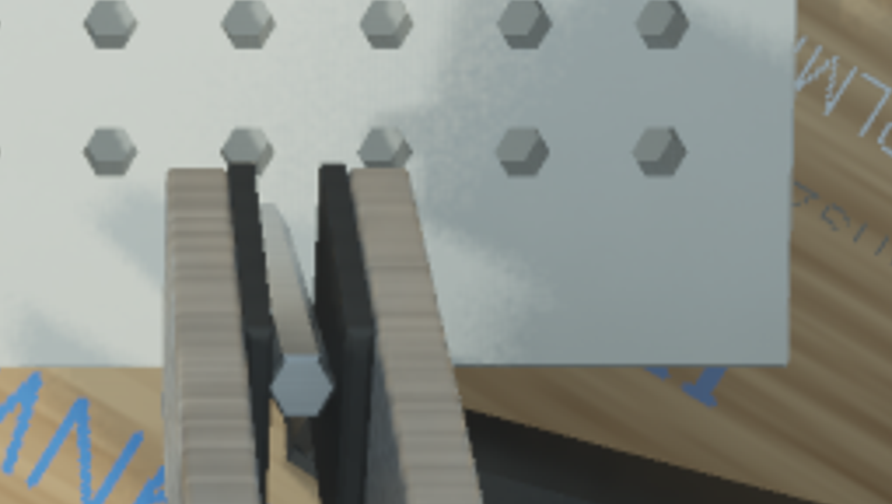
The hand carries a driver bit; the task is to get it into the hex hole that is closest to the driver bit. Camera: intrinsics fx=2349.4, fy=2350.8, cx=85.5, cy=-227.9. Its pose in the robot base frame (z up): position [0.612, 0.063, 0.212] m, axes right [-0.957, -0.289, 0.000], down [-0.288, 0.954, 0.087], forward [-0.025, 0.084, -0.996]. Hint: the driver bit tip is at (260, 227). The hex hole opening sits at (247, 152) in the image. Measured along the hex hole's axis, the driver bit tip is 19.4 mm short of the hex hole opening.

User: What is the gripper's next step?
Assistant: It's lined up and straight, so guide it straight in.

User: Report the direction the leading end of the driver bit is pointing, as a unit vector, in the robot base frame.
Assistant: [0.00, 0.00, -1.00]

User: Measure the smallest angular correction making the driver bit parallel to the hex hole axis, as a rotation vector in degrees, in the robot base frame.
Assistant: [0, 0, 0]

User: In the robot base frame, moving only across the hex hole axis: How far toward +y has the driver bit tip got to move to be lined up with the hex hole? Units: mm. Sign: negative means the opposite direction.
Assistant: -0.4
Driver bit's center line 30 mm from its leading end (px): (300, 382)
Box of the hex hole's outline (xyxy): [221, 128, 274, 176]
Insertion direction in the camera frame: [0.00, -0.09, 1.00]
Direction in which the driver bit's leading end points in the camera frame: [0.00, -0.09, 1.00]
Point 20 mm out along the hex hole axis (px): (268, 226)
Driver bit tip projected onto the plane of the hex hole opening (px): (241, 155)
